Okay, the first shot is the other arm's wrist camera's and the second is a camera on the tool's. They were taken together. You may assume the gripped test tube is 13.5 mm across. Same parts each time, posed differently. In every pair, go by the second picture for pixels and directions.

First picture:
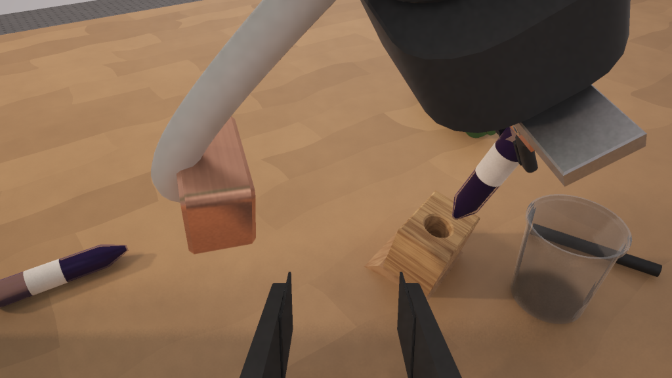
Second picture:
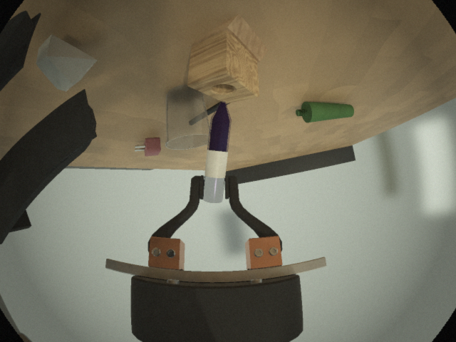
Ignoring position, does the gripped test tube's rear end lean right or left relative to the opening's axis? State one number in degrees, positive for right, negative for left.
-6
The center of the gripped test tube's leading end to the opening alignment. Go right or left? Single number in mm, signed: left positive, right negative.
0.0
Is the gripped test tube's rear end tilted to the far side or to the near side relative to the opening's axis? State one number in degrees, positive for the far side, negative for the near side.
5
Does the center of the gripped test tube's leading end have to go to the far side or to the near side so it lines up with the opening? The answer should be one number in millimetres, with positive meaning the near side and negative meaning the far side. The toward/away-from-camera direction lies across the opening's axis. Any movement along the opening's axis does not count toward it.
7.6
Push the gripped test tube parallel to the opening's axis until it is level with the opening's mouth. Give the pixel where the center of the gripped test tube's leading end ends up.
x=223, y=94
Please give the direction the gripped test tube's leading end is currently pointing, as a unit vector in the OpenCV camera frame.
[0.11, -0.99, -0.13]
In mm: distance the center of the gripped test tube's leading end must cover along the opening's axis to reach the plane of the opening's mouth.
5.3 mm

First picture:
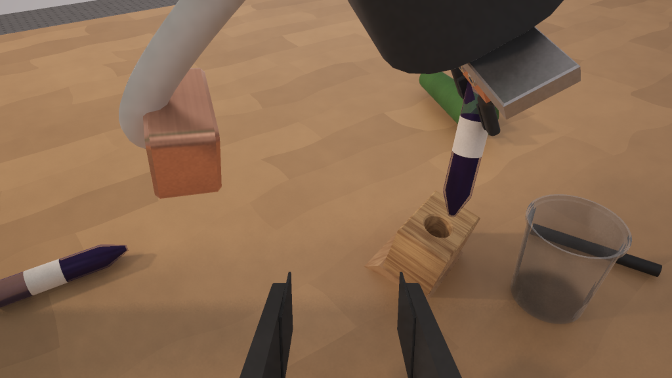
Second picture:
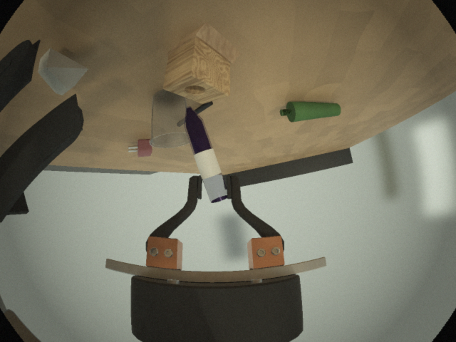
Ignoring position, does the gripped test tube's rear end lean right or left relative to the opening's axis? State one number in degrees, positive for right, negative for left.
19
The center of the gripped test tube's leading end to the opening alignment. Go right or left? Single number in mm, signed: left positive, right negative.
-3.7
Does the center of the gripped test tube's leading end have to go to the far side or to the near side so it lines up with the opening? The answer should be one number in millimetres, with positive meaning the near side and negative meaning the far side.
1.5
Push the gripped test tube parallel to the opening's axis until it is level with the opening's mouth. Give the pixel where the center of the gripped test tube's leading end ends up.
x=189, y=91
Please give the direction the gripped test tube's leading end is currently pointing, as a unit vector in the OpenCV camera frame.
[-0.33, -0.94, -0.07]
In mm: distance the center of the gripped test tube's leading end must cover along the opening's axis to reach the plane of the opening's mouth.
12.1 mm

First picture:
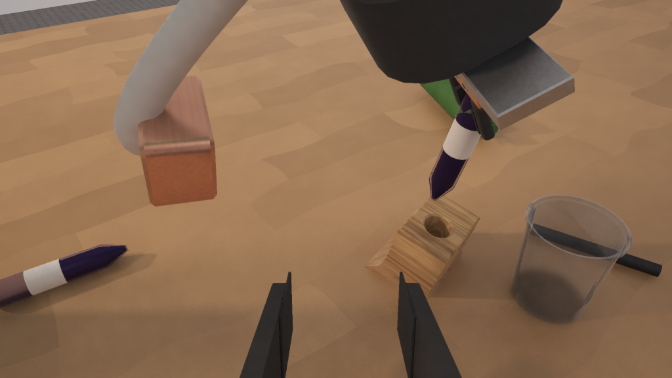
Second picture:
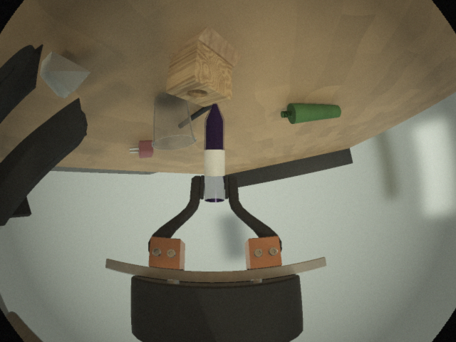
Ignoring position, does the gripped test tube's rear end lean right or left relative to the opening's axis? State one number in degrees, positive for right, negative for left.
0
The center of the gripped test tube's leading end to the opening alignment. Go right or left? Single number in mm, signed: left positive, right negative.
12.6
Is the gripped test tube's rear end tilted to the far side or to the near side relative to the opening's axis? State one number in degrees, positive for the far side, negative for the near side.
0
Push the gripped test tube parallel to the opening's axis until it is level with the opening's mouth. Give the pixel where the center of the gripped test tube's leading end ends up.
x=215, y=94
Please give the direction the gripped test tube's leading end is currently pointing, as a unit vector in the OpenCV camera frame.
[0.00, -1.00, -0.02]
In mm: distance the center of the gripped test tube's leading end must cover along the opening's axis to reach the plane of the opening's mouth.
7.0 mm

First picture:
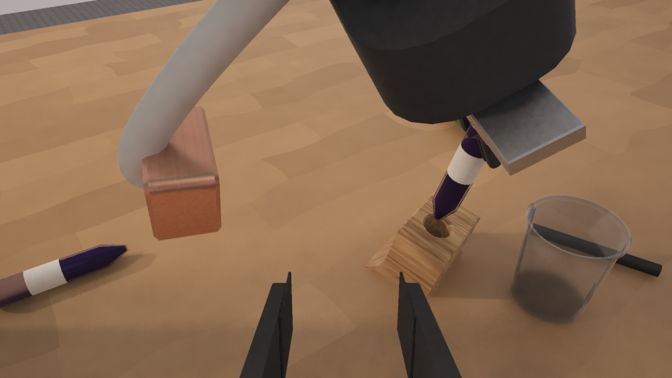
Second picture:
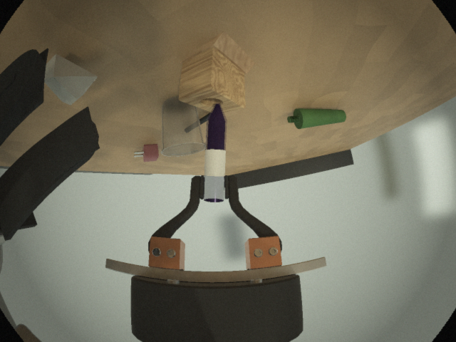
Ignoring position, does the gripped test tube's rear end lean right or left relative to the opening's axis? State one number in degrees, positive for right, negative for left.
-2
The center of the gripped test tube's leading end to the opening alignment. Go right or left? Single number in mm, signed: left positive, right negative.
4.6
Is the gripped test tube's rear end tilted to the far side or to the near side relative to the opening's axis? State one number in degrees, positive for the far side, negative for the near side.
0
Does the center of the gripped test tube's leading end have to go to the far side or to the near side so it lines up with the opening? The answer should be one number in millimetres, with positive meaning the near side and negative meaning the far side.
1.0
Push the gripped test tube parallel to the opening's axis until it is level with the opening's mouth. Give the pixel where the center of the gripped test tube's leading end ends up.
x=217, y=103
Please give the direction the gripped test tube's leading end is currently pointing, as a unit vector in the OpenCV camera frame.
[0.04, -1.00, -0.02]
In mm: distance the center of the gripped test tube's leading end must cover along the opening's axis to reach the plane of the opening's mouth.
0.2 mm

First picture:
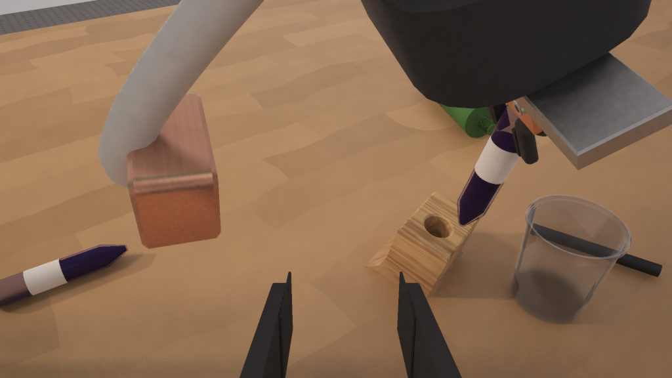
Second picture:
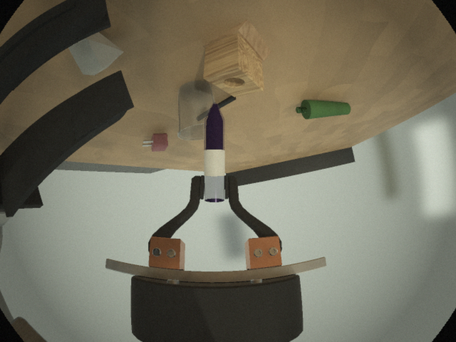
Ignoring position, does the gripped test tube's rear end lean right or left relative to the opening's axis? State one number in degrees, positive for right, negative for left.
0
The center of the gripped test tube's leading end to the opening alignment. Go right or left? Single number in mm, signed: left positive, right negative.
-13.2
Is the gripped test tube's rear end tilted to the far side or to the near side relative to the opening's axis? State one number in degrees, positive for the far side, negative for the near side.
0
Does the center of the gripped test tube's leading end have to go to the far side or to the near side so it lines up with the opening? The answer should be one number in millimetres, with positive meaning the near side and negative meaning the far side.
-0.7
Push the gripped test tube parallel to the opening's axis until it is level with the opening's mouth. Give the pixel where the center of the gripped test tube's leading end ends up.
x=215, y=82
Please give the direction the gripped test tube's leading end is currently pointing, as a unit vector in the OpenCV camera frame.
[0.00, -1.00, -0.02]
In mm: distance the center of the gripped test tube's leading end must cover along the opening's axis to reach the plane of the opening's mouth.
16.9 mm
